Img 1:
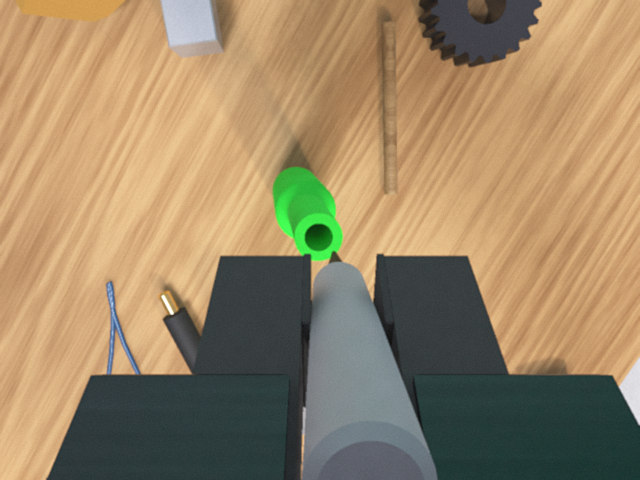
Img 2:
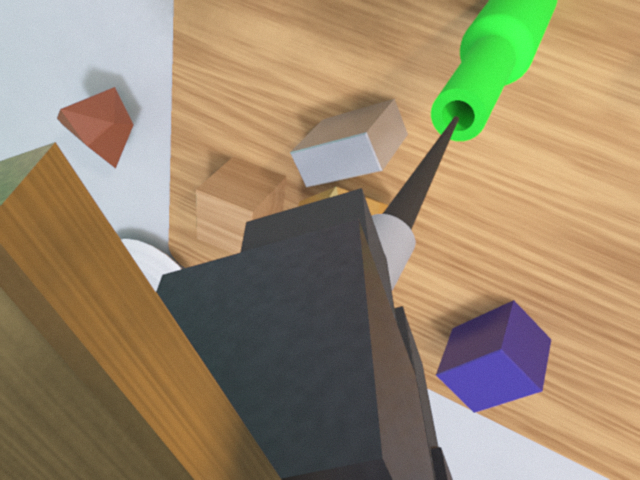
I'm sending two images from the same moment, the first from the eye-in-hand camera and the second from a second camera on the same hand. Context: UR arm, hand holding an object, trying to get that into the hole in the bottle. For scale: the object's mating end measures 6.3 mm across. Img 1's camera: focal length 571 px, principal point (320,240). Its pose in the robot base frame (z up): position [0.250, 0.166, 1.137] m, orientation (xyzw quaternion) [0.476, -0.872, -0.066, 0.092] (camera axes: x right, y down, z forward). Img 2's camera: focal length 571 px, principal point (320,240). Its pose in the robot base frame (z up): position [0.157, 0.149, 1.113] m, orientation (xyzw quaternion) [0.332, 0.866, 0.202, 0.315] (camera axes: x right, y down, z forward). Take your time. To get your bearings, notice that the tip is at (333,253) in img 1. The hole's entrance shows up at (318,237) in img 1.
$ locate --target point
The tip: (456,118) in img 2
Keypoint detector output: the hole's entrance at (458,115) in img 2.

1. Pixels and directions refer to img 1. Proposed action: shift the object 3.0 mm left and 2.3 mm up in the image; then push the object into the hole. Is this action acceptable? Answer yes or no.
No. Tilt the object's back end 6 degrees right and 4 degrees down in the image, pivoting on its tip. Then make that move, and slide it straight in.
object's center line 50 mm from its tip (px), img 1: (341,299)
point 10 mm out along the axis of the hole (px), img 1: (322,245)
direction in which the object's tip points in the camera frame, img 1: [0.00, -0.13, 0.99]
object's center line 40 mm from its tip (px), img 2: (389,233)
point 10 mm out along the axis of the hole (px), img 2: (447,133)
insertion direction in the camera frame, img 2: [0.41, -0.56, 0.72]
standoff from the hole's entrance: 9.3 mm
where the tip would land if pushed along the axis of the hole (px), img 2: (465,102)
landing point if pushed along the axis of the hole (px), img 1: (329,245)
